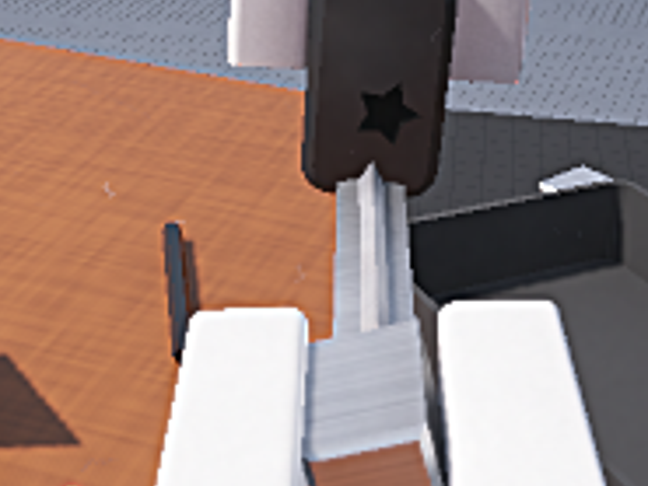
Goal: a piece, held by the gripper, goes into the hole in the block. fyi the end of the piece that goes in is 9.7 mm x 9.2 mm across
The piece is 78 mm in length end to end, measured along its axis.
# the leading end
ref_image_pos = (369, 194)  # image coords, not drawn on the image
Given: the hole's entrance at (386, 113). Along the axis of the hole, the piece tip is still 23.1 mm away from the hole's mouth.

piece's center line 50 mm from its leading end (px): (373, 359)
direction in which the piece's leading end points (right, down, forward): [0.04, -0.50, 0.87]
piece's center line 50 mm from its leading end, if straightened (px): (374, 359)
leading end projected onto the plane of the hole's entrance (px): (368, 138)
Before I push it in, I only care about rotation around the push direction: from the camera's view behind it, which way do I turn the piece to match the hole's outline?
Clockwise
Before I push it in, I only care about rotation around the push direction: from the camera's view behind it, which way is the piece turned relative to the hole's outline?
Counterclockwise
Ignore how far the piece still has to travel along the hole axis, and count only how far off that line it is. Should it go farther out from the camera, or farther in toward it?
Farther in toward the camera, 4 mm.
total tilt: 0°
